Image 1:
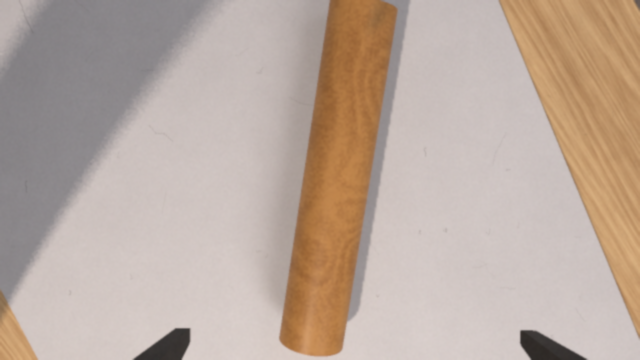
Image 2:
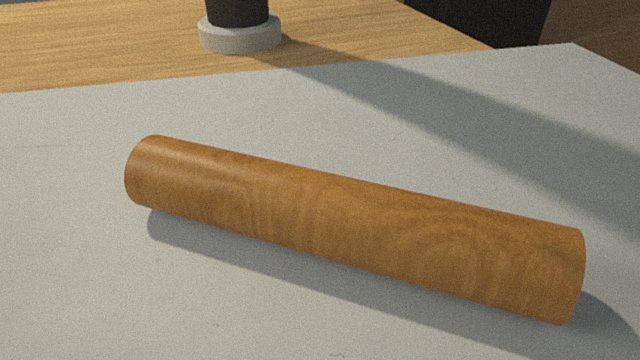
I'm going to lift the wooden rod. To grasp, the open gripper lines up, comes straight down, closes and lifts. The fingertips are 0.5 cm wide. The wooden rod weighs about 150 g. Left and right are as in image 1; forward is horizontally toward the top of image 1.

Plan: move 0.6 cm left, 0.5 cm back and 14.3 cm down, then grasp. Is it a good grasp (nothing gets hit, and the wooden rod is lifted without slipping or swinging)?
No

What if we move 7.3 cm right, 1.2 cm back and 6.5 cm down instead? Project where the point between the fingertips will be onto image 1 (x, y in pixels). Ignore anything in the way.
(516, 303)

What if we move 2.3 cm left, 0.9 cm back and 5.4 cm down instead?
(290, 303)

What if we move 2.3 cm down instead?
(350, 308)

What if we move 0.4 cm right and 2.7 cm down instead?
(361, 304)

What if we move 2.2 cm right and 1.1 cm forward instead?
(429, 299)

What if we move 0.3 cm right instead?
(365, 335)
